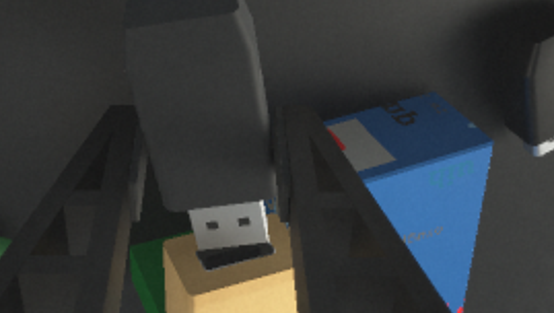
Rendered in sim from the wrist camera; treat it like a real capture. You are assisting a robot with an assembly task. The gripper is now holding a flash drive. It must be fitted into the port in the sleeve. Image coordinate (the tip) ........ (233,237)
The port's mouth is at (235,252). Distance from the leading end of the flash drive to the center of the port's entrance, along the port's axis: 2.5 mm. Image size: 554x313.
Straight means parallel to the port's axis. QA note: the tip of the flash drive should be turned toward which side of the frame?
Left

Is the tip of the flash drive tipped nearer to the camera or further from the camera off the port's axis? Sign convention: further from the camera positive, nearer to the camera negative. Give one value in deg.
+5.1

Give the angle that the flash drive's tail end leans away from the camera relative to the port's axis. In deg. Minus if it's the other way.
-5.1

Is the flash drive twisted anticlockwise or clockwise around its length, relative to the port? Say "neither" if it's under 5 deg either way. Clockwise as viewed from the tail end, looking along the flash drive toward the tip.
Clockwise
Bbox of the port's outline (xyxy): [196, 234, 274, 270]
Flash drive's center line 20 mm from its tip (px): (213,148)
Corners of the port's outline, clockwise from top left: (196,251), (262,234), (274,252), (206,270)
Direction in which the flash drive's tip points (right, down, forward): [0.17, 0.77, 0.62]
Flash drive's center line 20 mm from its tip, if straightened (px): (235,141)
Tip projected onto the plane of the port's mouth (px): (233,248)
